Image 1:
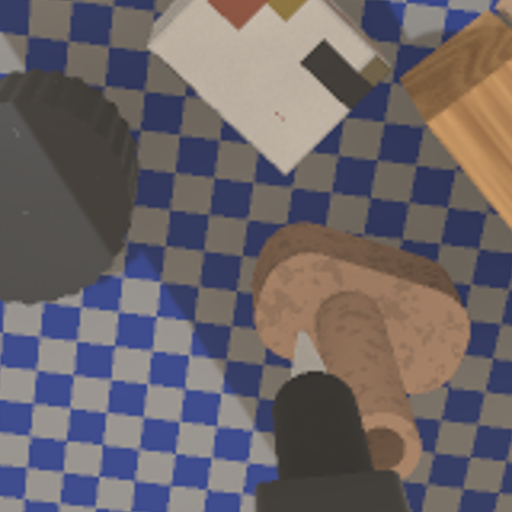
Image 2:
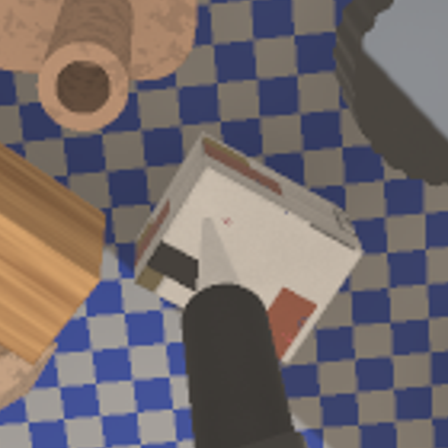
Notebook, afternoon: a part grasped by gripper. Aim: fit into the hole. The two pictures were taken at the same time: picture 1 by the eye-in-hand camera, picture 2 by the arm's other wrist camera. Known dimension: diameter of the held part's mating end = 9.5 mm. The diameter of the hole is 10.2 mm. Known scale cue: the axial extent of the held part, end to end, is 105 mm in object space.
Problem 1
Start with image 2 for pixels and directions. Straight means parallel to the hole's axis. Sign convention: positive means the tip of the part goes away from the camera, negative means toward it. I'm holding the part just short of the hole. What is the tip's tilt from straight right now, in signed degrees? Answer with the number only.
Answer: -5
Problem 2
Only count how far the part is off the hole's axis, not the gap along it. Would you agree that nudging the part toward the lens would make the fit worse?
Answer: No
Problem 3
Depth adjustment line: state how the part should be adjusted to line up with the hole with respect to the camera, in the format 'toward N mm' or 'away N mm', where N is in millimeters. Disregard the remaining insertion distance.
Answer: toward 23 mm
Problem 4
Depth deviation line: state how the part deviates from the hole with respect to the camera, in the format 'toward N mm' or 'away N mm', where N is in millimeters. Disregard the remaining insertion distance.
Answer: away 23 mm
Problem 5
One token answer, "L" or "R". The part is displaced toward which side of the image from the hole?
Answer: R
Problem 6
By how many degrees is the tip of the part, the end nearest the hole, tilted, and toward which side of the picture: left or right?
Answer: 2° to the left
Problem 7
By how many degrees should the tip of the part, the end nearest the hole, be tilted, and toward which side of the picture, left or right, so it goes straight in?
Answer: 2° to the right
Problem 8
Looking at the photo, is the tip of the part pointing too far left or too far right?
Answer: It's pointing too far left.
